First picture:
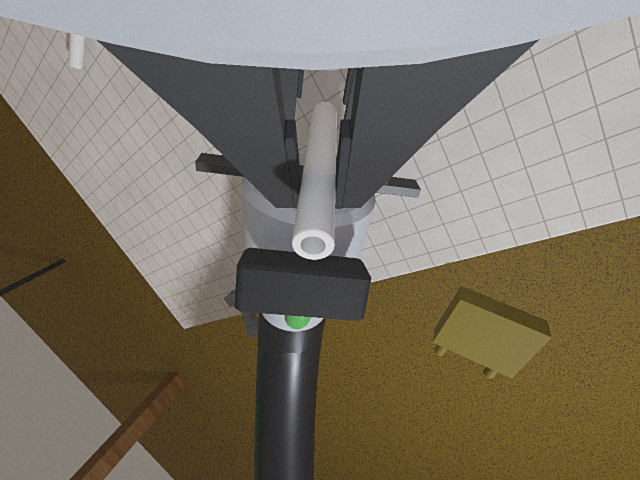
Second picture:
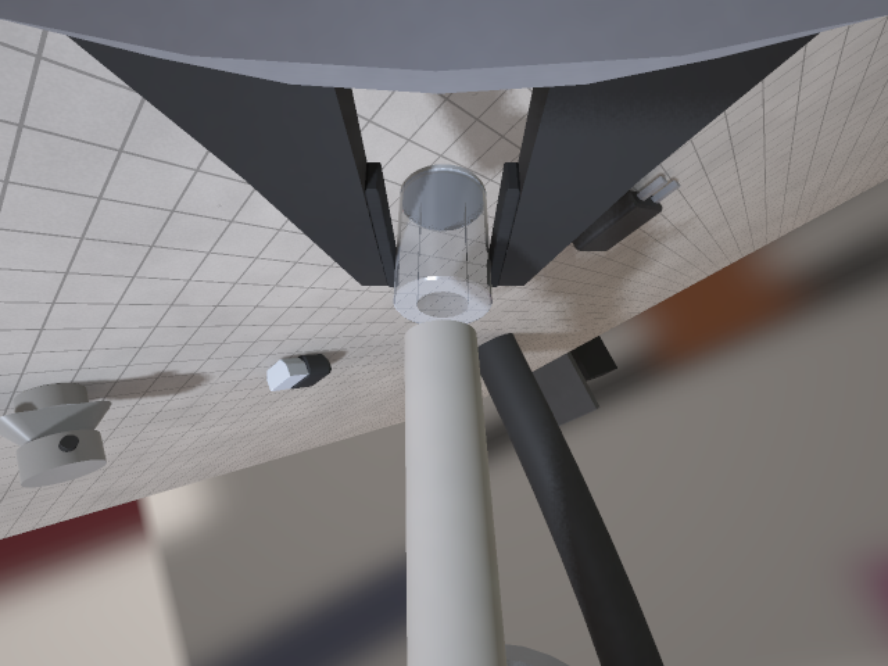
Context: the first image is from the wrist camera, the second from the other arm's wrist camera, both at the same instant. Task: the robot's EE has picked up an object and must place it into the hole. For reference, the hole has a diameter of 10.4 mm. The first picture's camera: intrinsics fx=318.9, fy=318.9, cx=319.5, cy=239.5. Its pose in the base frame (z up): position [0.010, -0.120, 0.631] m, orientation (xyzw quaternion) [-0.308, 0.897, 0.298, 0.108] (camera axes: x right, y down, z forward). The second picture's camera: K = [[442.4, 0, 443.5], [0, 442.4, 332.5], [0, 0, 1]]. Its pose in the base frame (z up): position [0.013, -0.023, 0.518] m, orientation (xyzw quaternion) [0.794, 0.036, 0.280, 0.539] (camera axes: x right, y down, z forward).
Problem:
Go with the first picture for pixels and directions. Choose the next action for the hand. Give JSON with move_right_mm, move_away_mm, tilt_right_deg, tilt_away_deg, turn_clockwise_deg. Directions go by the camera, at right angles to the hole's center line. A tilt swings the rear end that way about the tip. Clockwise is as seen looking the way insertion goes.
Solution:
{"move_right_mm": 4.6, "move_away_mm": -21.0, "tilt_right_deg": 3, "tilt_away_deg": 0, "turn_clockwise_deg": 0}
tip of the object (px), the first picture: [324, 114]
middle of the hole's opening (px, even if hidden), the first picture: [331, 44]
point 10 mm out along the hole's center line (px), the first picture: [332, 50]
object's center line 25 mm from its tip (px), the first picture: [322, 142]
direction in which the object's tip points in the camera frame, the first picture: [0.05, -0.69, 0.72]
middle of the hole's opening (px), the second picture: [442, 305]
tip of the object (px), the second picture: [440, 337]
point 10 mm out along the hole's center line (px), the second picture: [442, 350]
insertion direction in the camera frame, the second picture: [0.00, -0.89, 0.45]
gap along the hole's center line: 18 mm
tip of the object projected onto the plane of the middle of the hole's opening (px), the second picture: [441, 236]
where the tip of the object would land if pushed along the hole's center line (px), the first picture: [324, 98]
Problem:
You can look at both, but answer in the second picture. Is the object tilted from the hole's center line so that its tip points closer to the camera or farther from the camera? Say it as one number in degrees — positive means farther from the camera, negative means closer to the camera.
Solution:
0
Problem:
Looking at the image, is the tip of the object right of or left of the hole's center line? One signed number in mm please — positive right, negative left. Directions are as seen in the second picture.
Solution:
0
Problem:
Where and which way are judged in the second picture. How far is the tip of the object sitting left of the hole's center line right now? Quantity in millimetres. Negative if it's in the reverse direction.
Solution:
0
